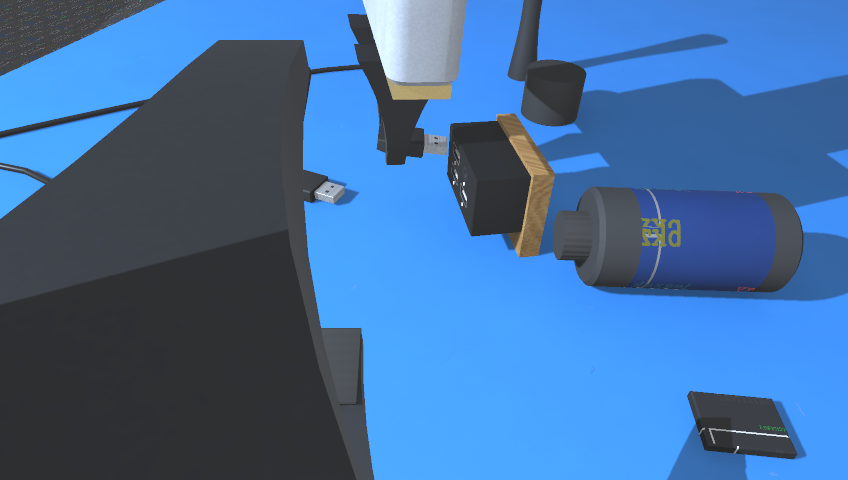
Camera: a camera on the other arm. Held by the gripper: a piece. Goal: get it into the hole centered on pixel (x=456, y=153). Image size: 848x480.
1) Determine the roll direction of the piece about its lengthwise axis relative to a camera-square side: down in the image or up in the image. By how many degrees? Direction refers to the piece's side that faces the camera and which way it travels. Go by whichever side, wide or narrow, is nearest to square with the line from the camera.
Down, 28°

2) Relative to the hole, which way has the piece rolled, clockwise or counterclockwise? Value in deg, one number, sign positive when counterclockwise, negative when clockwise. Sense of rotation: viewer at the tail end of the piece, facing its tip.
0

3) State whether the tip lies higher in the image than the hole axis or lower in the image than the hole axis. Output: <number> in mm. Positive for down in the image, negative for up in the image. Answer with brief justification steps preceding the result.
Tip at (446, 145), hole at (456, 153)
Gap along the axis ≈ 3.0 mm
Pushed straight in, it lands at (452, 145)
Its miss has a component of 8.2 px up in the image
Scale that way ≈ 2.01 px/mm
Offset = 8.2 / 2.01 = 4.1 mm
So: -4.1

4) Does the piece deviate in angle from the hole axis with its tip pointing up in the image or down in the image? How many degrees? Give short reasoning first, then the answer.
Tip at (446, 145)
30 mm back along its center line: (387, 138)
If it were straight, that would be at (388, 149)
The difference has a component of 10.9 px up in the image
At about 2.02 px/mm, that's 10.9 / 2.02 = 5.4 mm
Its tail end leans asin(5.4 / 30) = 10° that way, so its tip points down in the image
So: Down, 10°

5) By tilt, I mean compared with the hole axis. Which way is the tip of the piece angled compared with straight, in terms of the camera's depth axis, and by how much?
Toward the camera, 5°
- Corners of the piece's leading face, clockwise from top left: (446, 136), (447, 147), (446, 155), (445, 144)
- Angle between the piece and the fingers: 86°
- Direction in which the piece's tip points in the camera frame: [0.99, 0.10, 0.10]
